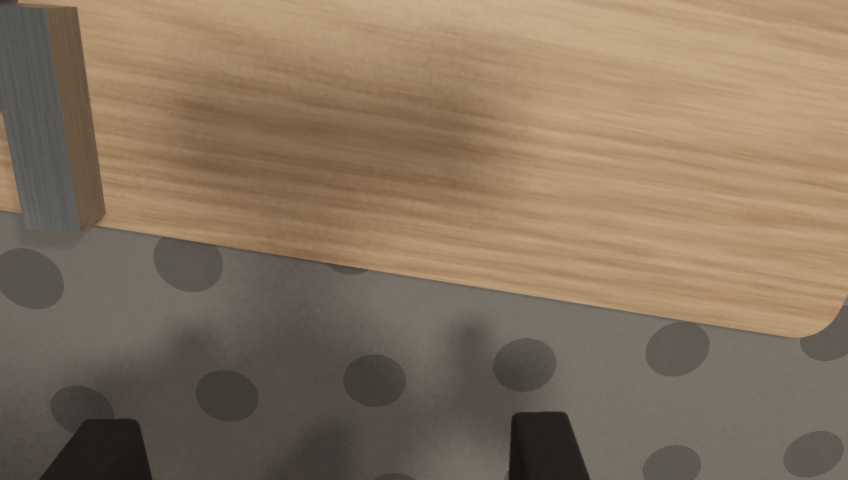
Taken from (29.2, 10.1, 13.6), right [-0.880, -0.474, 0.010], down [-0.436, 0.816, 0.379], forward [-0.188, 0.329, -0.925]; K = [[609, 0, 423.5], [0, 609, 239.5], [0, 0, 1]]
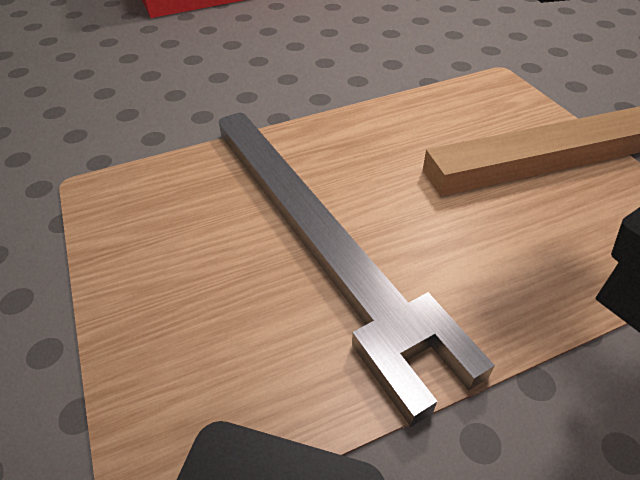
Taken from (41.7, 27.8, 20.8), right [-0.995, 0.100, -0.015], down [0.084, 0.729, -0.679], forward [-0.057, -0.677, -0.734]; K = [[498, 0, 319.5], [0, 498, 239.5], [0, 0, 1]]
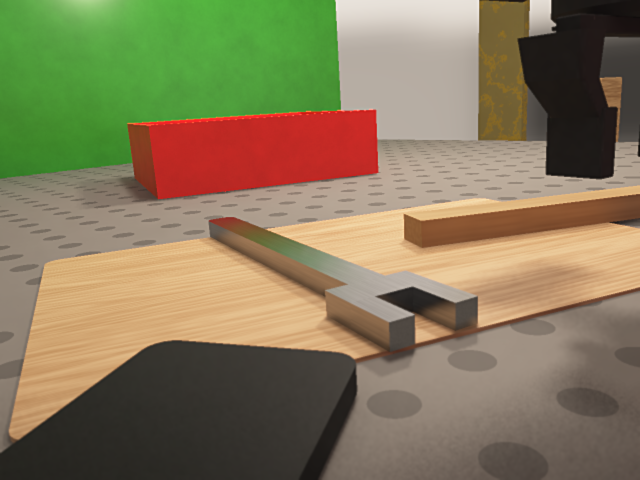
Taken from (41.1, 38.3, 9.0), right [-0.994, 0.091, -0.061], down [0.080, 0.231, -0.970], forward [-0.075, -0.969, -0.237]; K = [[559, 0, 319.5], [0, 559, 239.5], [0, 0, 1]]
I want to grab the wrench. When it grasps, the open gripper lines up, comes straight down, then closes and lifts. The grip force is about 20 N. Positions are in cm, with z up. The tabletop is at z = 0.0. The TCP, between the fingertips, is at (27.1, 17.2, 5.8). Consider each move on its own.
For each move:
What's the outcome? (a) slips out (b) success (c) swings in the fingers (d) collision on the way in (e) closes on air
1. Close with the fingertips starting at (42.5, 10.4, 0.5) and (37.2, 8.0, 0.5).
b
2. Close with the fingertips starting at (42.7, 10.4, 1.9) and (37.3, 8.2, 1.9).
e
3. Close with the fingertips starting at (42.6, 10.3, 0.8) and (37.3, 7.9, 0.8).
b
